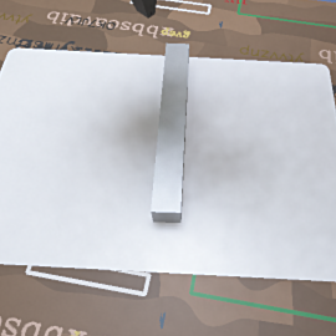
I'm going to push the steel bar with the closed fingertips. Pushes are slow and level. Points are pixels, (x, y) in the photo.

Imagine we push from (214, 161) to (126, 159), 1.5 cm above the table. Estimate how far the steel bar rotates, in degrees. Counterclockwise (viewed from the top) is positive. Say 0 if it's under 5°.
-34

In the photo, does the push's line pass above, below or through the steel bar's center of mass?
Below it

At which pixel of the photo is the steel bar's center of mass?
(172, 124)

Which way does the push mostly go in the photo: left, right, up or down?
left
